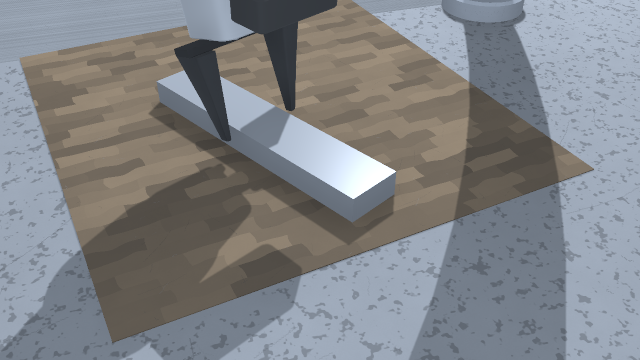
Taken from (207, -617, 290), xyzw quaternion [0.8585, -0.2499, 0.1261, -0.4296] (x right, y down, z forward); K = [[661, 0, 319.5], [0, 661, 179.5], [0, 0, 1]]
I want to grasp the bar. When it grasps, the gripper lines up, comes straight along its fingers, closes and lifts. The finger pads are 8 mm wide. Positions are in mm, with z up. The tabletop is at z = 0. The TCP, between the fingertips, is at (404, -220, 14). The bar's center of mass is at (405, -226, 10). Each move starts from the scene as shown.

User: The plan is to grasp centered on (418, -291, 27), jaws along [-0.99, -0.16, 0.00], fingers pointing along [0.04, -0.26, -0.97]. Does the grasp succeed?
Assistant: No

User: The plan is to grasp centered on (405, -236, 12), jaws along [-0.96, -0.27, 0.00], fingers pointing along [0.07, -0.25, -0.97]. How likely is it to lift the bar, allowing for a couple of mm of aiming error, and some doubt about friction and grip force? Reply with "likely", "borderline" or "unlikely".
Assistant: likely

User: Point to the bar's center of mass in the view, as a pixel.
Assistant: (264, 132)

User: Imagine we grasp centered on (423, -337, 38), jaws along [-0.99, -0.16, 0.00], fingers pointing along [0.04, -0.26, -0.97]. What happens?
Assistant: The fingers miss it, and close on air.

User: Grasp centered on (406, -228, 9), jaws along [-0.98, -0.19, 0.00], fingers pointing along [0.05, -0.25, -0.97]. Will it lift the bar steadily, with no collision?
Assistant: Yes.

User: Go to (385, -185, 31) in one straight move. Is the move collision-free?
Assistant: Yes.

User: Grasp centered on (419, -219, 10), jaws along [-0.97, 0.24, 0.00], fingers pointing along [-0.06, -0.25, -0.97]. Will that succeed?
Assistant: No

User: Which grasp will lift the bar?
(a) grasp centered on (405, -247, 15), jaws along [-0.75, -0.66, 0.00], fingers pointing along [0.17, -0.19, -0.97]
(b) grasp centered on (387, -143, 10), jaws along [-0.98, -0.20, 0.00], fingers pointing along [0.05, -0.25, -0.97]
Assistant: (b)

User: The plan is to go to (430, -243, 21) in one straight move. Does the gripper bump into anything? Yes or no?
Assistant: Yes

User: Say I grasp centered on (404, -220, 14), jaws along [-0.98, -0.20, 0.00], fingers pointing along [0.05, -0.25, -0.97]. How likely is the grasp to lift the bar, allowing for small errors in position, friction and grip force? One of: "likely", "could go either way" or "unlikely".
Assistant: likely

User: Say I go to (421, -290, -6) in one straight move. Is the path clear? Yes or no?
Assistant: No
